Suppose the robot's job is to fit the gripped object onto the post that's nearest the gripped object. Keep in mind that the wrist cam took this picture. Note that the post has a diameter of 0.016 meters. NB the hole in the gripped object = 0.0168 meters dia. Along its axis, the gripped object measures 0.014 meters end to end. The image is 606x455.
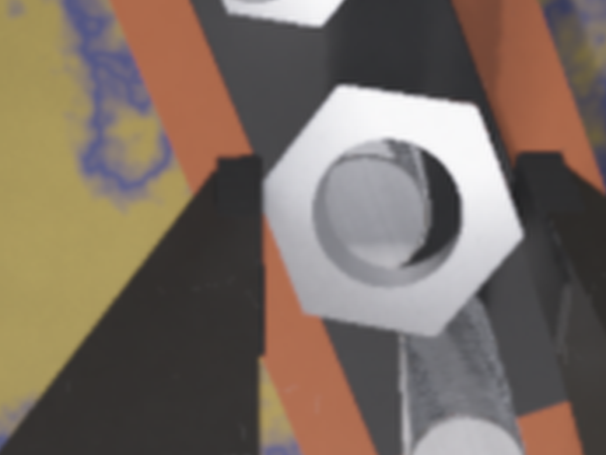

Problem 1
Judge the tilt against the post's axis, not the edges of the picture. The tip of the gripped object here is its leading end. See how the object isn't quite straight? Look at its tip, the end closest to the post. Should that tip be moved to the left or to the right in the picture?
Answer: Left

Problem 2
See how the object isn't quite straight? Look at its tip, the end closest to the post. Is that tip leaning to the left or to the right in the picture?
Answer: Right

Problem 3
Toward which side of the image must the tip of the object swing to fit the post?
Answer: Left

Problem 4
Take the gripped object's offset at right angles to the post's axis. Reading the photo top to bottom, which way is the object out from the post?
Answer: Toward the top

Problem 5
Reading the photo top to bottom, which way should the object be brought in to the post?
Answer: Toward the bottom

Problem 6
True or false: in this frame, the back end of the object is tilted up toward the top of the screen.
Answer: True

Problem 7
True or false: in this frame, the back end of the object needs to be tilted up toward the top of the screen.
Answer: False

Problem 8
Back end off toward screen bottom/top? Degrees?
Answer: Toward screen top, 5.6°

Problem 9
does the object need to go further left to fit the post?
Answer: yes

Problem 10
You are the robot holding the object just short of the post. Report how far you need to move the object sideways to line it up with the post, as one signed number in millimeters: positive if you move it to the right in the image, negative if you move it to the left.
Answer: -4 mm
